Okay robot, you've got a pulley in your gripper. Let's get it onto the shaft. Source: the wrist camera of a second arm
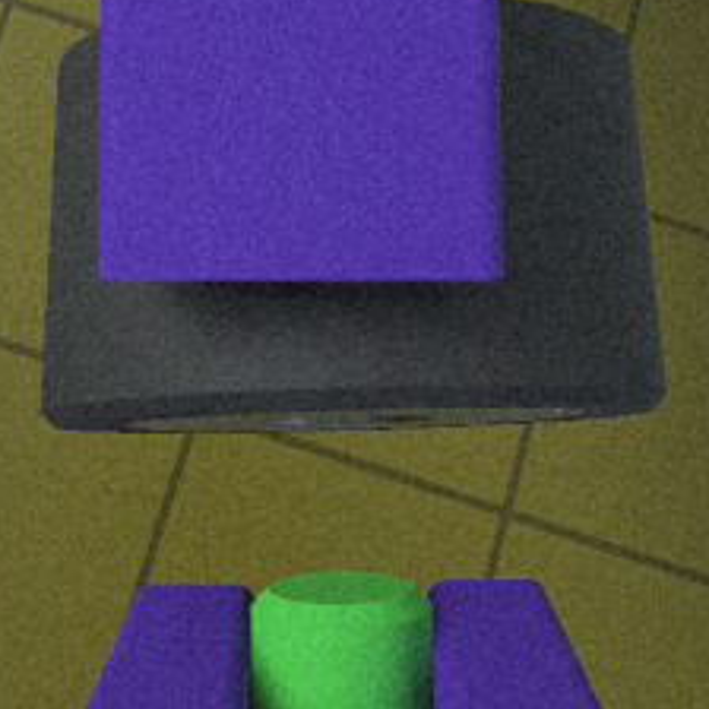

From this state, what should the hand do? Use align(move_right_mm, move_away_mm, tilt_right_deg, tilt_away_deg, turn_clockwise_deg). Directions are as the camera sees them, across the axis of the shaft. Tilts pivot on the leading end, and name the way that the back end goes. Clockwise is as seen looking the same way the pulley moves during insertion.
align(-0.8, -6.7, 1, -9, 0)

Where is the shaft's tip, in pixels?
(341, 587)

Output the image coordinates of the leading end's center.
(354, 420)

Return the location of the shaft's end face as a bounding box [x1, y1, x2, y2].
[268, 571, 414, 604]

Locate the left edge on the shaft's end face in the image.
(268, 587)

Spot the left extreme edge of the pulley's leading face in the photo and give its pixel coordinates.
(45, 429)

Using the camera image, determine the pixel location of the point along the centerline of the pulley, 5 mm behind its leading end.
(352, 331)

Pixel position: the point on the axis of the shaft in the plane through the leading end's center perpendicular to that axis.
(339, 435)

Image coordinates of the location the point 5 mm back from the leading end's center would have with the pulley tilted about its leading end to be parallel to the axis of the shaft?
(353, 331)
